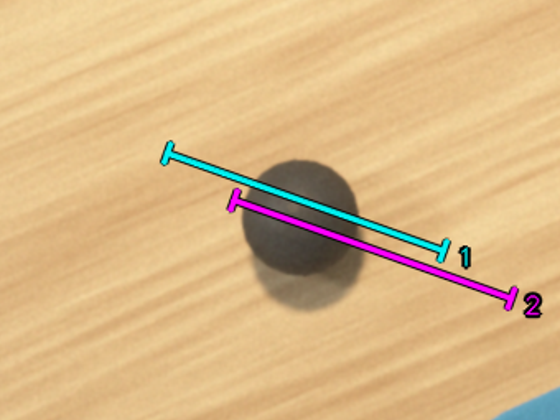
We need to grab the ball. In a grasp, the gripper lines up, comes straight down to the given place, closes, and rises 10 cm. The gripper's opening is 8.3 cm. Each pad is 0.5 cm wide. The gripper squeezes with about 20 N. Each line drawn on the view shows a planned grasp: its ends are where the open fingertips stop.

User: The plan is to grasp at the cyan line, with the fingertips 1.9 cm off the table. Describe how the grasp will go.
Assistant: It's held firmly, and lifts cleanly.
